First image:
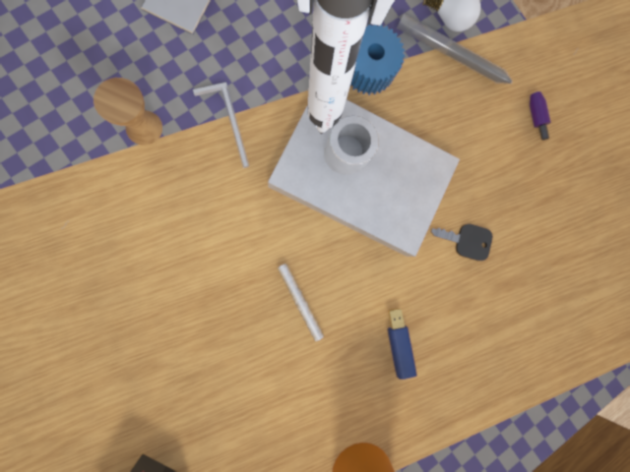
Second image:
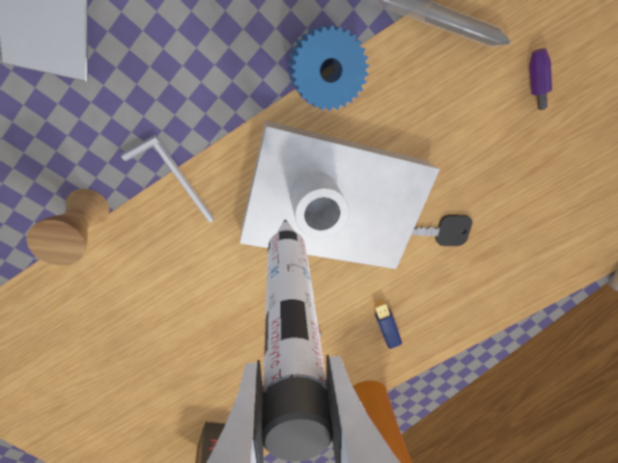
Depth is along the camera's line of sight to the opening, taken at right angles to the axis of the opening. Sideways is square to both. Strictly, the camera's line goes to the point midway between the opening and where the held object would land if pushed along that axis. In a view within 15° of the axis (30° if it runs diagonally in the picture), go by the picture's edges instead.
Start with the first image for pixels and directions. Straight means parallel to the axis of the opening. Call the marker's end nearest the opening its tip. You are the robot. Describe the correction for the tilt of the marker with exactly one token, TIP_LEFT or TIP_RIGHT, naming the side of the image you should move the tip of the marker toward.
TIP_LEFT
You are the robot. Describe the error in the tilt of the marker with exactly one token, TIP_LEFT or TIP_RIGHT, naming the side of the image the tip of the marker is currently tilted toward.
TIP_RIGHT
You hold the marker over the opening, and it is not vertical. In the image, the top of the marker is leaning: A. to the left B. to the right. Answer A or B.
A
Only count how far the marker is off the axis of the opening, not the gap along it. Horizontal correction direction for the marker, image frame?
right
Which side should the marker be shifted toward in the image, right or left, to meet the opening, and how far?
Right, 19.0 mm
